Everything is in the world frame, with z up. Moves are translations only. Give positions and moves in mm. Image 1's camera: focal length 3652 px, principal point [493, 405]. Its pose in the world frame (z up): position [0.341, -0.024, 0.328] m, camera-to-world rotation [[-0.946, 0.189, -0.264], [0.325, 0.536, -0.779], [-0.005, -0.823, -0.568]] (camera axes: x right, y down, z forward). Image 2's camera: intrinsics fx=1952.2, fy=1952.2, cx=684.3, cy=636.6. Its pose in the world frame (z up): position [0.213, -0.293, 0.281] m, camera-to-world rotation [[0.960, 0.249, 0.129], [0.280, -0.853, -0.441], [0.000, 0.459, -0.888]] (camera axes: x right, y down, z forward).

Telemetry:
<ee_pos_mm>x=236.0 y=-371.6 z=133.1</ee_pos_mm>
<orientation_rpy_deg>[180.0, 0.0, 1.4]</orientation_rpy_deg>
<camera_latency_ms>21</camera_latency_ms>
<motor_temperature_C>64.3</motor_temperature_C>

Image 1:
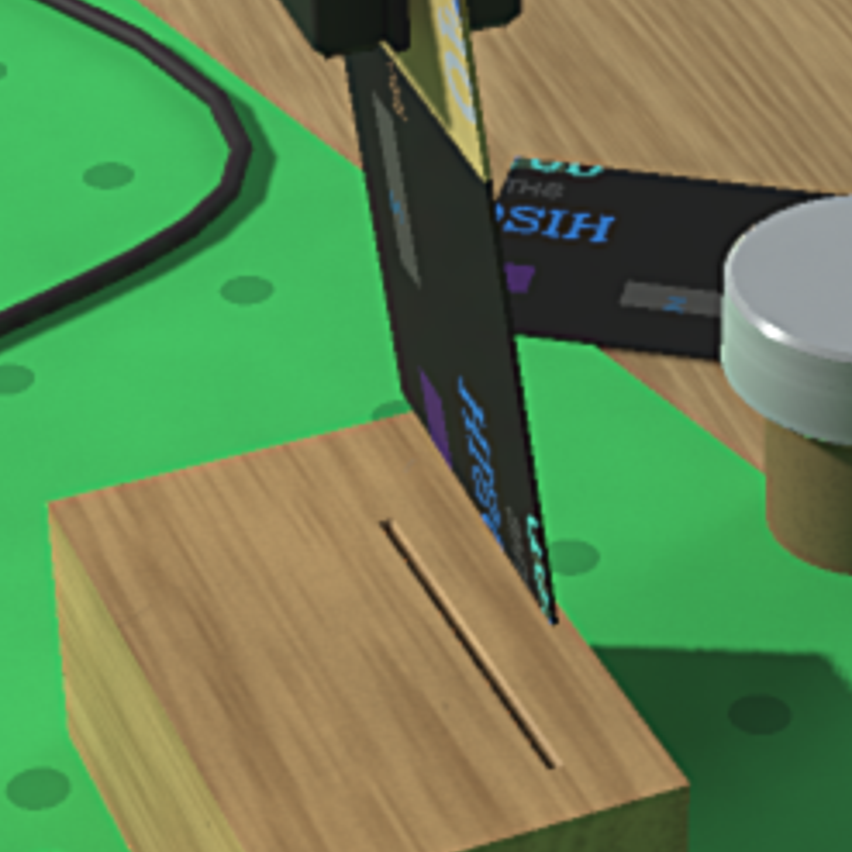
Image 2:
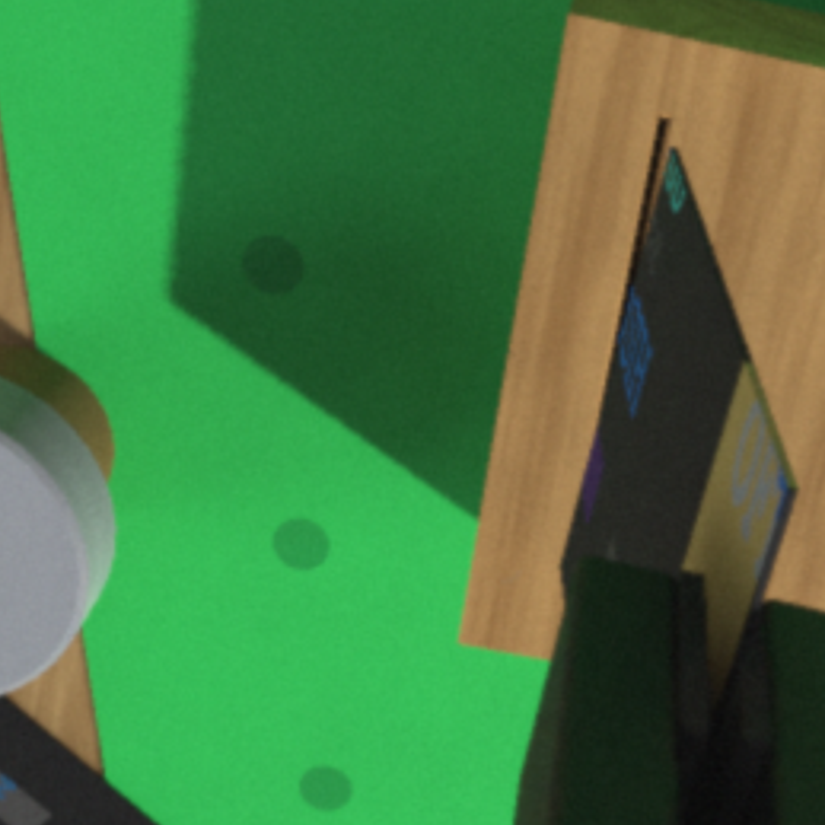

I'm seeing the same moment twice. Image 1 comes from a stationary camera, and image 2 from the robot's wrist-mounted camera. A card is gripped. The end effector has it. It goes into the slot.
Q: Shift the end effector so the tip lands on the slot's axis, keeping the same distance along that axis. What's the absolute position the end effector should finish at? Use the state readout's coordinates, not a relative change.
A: x=236.7 y=-374.1 z=133.1
